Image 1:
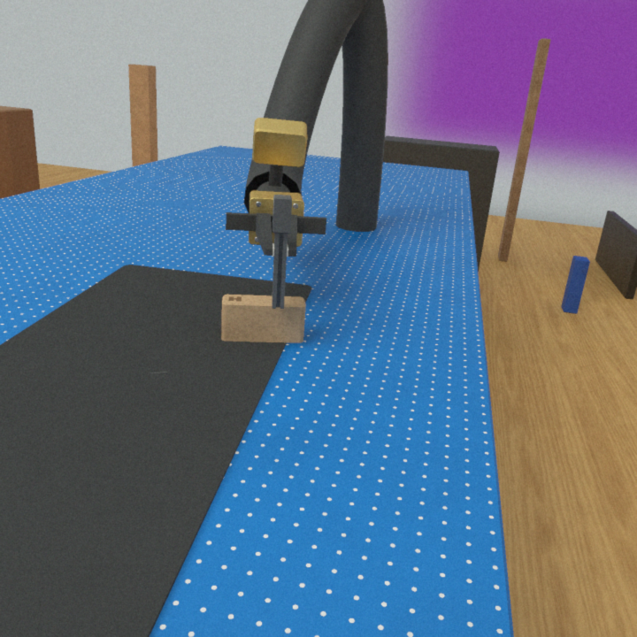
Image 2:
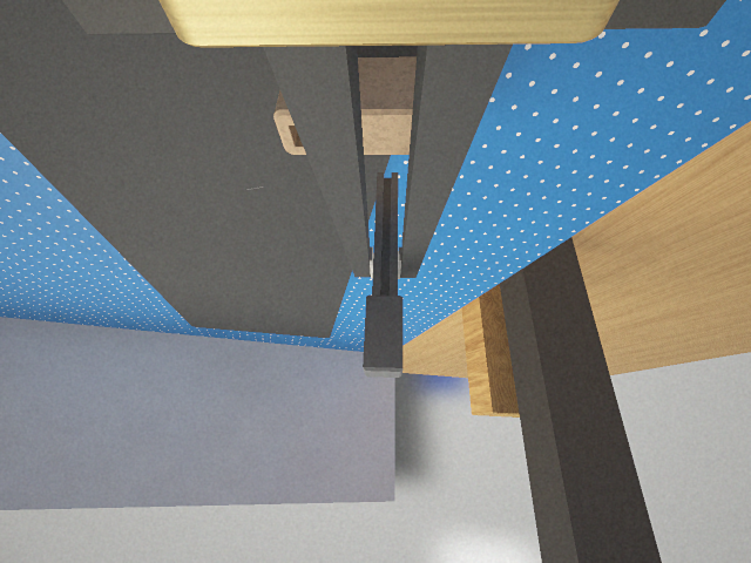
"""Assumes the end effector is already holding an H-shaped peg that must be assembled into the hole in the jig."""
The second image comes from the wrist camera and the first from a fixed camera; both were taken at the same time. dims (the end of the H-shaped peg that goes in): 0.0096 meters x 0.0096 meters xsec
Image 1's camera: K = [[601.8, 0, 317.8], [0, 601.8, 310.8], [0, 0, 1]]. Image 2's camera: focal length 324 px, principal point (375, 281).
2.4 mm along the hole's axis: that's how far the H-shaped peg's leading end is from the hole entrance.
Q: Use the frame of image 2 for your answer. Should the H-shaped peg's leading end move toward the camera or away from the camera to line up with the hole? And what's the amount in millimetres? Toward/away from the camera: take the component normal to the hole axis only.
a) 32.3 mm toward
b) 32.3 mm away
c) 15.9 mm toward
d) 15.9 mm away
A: c
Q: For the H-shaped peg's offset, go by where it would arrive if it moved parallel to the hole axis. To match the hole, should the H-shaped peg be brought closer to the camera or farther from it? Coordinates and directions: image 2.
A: Closer
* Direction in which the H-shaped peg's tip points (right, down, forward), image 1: [-0.07, 0.93, 0.35]
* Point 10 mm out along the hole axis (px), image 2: (301, 154)
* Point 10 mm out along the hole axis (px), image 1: (235, 287)
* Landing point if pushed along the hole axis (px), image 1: (277, 309)
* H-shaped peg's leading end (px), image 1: (277, 306)
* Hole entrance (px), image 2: (304, 136)
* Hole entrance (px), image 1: (235, 298)
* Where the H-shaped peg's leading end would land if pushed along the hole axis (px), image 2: (387, 175)
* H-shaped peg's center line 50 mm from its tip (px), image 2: (385, 273)
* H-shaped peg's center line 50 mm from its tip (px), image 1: (280, 247)
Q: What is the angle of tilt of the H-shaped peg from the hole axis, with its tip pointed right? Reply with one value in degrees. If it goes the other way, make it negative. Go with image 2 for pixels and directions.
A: 0
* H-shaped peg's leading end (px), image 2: (387, 179)
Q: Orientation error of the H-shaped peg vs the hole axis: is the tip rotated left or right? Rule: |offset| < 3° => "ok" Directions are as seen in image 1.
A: ok
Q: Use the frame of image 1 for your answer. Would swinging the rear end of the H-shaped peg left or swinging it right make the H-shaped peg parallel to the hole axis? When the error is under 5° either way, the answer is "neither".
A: neither
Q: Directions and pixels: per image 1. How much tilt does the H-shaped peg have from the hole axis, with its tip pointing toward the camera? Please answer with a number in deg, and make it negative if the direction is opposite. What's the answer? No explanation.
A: 1
